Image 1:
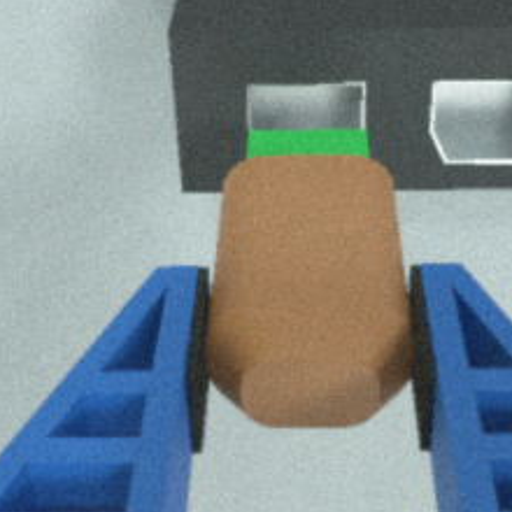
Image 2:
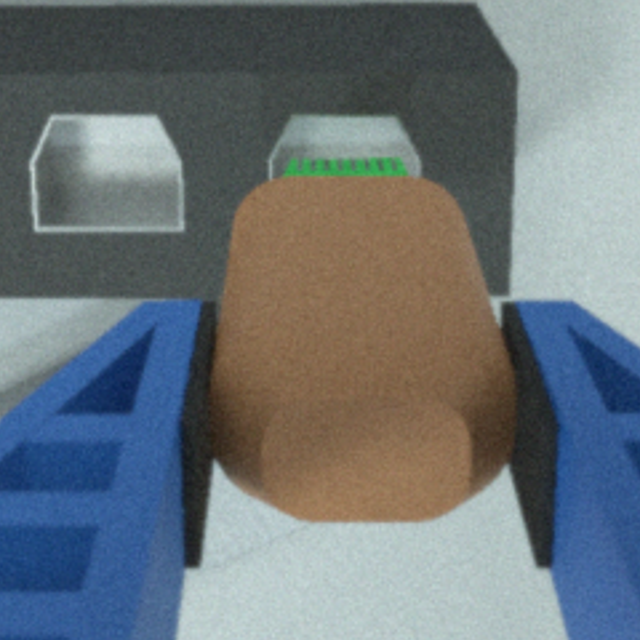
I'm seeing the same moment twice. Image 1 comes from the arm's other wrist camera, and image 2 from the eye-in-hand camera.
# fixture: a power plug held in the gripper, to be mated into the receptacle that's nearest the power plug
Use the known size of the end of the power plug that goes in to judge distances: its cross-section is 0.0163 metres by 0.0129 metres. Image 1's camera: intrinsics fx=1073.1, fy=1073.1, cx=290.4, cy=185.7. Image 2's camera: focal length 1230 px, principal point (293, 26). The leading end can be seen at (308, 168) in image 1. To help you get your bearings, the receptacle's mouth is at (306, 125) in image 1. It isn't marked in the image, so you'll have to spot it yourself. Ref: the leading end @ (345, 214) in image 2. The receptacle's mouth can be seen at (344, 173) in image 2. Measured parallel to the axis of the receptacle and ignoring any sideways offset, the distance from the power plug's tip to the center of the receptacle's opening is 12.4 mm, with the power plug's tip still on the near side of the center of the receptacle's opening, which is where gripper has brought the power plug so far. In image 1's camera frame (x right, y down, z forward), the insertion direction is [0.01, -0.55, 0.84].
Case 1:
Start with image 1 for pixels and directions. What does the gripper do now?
It's lined up and straight, so push it straight in.
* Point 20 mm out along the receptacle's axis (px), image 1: (306, 198)
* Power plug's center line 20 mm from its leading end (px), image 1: (308, 252)
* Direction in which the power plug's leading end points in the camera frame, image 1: [0.01, -0.55, 0.84]
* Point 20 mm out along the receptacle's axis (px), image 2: (350, 242)
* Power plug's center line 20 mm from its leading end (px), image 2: (352, 298)
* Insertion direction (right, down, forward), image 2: [0.01, -0.24, 0.97]
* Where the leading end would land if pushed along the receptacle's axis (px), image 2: (342, 173)
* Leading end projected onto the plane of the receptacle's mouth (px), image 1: (307, 124)
